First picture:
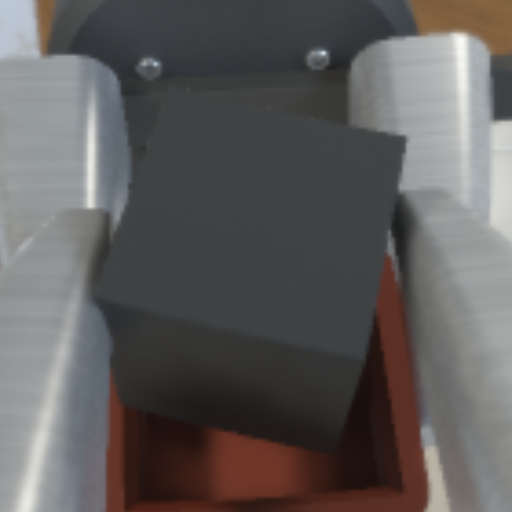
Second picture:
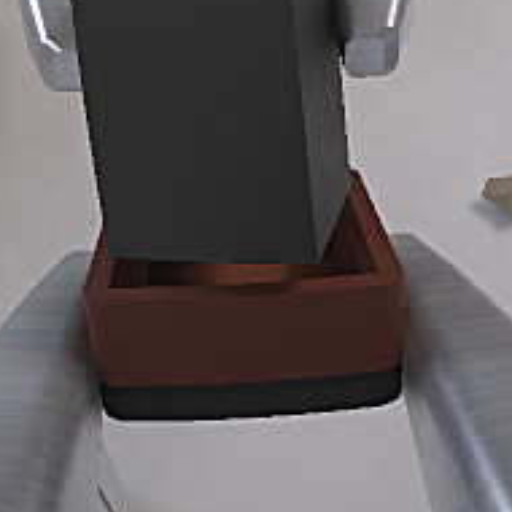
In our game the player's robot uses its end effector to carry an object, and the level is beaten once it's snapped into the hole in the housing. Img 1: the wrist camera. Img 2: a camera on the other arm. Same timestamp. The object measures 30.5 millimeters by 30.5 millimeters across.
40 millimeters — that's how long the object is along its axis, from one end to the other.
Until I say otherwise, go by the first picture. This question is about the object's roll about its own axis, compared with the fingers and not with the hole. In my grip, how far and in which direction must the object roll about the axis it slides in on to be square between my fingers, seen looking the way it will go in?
17° counterclockwise

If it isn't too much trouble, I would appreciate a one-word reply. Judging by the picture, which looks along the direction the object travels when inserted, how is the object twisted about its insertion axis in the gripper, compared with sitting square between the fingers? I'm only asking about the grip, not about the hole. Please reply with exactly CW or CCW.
CW

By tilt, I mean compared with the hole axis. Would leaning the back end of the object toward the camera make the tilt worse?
Yes

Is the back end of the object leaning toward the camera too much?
Yes

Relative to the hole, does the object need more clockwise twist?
No.

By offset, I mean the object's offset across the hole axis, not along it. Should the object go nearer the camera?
Yes

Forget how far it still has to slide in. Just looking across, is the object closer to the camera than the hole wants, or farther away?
farther away

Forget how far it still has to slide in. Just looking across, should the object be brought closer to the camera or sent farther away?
closer

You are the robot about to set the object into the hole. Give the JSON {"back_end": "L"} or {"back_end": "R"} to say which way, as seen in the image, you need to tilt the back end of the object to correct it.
{"back_end": "L"}
